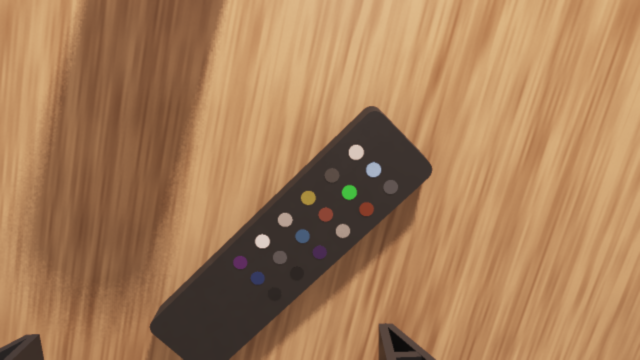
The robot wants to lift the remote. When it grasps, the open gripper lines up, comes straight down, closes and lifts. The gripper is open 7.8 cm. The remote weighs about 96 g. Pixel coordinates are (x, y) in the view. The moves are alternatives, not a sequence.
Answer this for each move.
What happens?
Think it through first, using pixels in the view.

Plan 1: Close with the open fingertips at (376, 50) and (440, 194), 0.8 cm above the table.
Way in: clear.
The fingers overlap it by 1.0 cm from their tips.
They only catch its edge, so the first finger pushes it aside.
Answer: A finger catches its edge, and pushes it aside.

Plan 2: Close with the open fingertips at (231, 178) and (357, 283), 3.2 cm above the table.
Way in: clear.
Between the pads: nothing. They close 1.4 cm short of it.
Answer: The fingers miss it, and close on air.

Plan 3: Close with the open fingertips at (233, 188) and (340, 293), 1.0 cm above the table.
Way in: clear.
The fingers overlap it by 0.8 cm from their tips.
Width at the pads: 4.2 cm
Once gripped, the pads press on it head-on.
Weight: about 96 g
Center of mass: (286, 245), 0.2 cm horizontally from the middle of where it's gripped
The pads can hold that.
Answer: It's held firmly, and lifts cleanly.

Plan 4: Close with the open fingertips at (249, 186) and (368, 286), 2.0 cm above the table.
Way in: clear.
Between the pads: nothing. They close 0.2 cm short of it.
Answer: The fingers miss it, and close on air.

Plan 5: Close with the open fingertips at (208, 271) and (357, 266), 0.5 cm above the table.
Way in: a finger hits the remote at (205, 294).
Answer: A finger hits the remote on the way in.

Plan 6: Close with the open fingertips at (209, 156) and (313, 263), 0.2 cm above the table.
Way in: a finger hits the remote at (323, 267).
Answer: A finger hits the remote on the way in.
